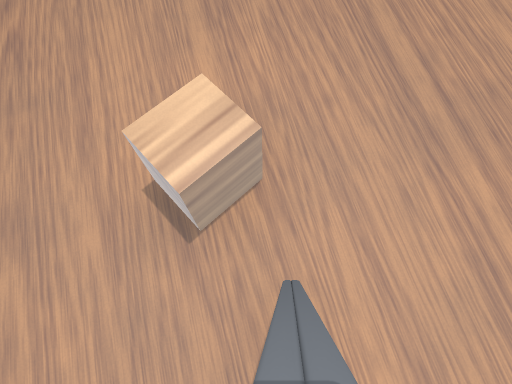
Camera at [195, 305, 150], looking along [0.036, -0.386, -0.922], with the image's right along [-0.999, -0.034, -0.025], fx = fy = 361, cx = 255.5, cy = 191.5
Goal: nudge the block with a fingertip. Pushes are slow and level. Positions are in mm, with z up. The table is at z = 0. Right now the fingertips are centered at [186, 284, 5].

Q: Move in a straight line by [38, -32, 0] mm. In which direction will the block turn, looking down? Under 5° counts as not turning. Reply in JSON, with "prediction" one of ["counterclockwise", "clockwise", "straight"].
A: {"prediction": "clockwise"}
